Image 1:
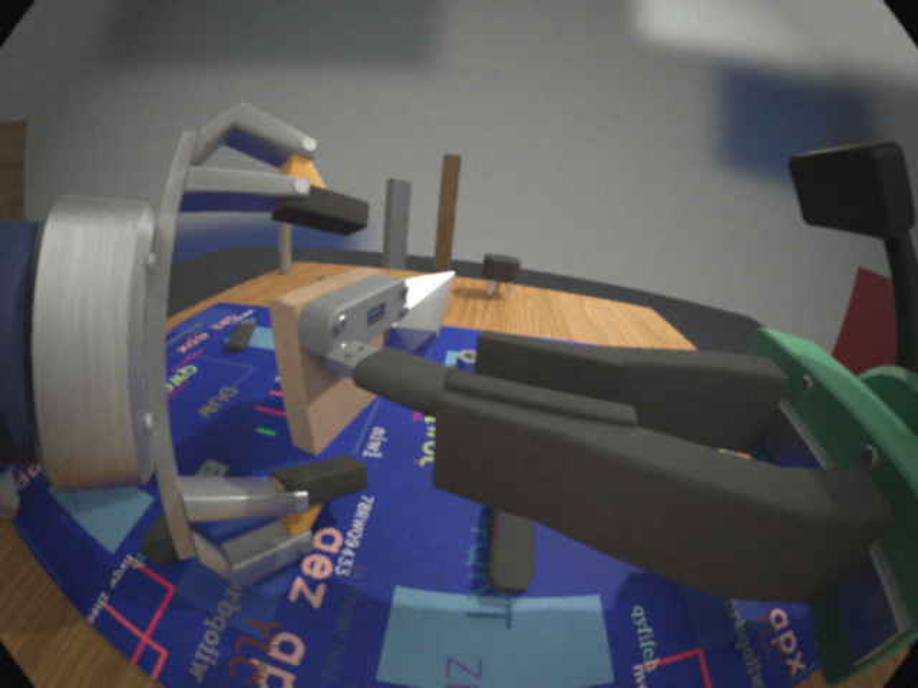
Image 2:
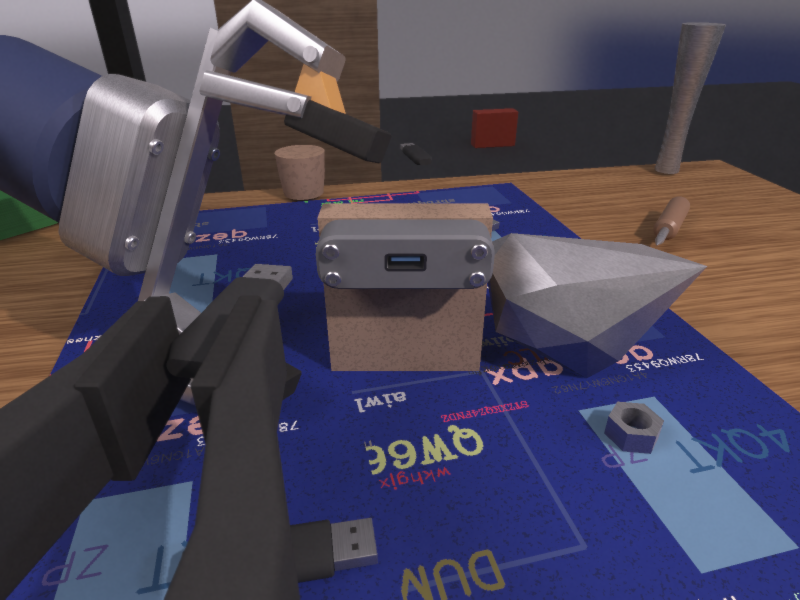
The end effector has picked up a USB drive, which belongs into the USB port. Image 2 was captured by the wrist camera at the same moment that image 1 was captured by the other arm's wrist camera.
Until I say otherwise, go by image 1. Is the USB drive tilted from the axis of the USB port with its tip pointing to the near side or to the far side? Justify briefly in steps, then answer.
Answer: Tip at (340, 354)
30 mm back along its center line: (430, 386)
If it were straight, that would be at (439, 381)
The difference has a component of 6.1 px to the near side
At about 1.24 px/mm, that's 6.1 / 1.24 = 4.9 mm
Its back end leans asin(4.9 / 30) = 9° that way, so its tip points to the far side
Answer: far side

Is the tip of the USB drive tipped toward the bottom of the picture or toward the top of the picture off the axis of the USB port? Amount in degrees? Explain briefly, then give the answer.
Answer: Tip at (340, 354)
30 mm back along its center line: (430, 386)
If it were straight, that would be at (439, 381)
The difference has a component of 5.5 px toward the bottom of the picture
At about 4.09 px/mm, that's 5.5 / 4.09 = 1.3 mm
Its back end leans asin(1.3 / 30) = 2° that way, so its tip points toward the top of the picture
Answer: 2 degrees up

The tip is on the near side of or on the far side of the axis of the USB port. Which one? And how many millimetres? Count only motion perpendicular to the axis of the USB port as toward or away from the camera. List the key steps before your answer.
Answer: Image 1: tip at (340, 354), USB port at (376, 314)
Image 2: tip at (274, 271), USB port at (405, 262)
Let g be the gap along the axis, d the offset away from image 1's camera, and s the offset downward in image 1
s ≈ 15.6 mm
In image 1 it looks -7.7 mm out along the axis: 0.88 g + 0.48 d - 0.03 s = -7.7
In image 2 it looks -41.2 mm across the axis (right is positive): 0.89 d - 0.45 s = -41.2
Solving: g = 12.7 mm, d = -38.4 mm
Answer: 38.4 mm to the near side

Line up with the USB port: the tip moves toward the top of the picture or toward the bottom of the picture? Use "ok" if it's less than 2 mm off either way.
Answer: up
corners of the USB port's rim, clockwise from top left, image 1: (368, 312), (384, 304), (384, 315), (368, 324)
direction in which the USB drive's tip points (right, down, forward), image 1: [-0.88, -0.24, 0.40]
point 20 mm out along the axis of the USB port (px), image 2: (405, 292)
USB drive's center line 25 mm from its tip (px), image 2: (239, 310)
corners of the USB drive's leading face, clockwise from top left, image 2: (255, 263), (291, 265), (293, 278), (257, 276)
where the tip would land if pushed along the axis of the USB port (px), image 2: (282, 253)
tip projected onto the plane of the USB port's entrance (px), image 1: (307, 344)
